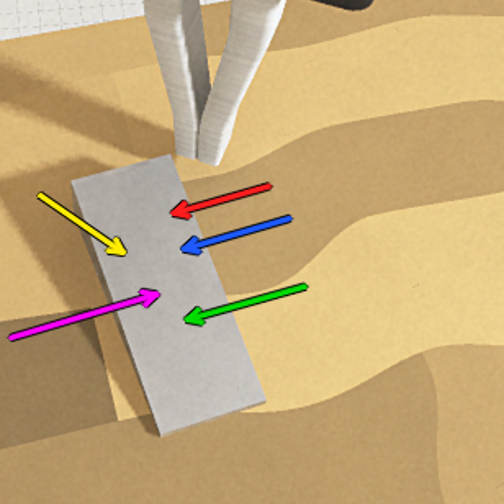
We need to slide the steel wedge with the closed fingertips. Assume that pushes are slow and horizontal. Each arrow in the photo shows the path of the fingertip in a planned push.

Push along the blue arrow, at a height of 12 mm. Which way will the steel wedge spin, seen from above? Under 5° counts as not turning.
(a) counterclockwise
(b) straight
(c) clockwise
b
